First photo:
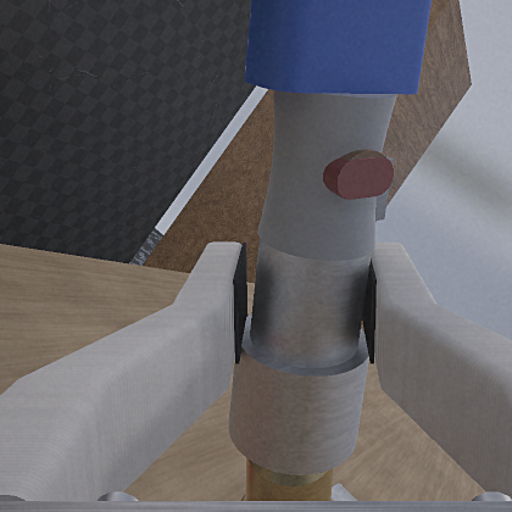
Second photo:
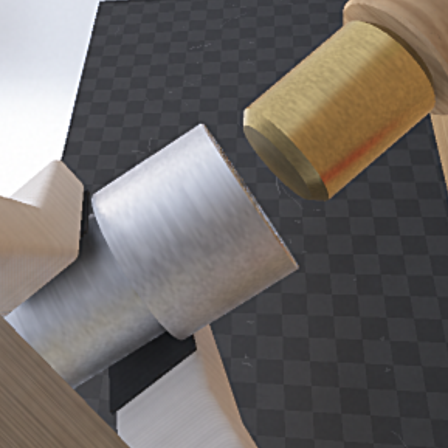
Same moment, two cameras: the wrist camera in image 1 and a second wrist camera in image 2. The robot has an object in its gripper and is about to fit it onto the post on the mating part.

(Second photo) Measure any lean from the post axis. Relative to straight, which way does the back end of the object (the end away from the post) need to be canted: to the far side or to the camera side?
Camera side
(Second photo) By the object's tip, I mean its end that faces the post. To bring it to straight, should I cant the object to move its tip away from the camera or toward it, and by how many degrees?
Tip away from the camera, 9.9°
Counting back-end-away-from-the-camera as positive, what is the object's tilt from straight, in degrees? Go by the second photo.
9.9 degrees
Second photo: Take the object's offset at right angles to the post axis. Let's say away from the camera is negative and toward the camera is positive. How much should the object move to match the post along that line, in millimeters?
-3.1 mm
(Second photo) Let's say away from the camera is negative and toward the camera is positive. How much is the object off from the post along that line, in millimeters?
+3.1 mm
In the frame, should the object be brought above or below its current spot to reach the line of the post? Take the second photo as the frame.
Above
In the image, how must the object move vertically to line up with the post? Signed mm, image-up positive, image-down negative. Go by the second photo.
+1.1 mm
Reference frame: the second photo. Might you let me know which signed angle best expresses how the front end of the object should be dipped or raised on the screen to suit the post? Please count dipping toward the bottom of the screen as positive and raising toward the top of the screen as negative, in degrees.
-7.9°
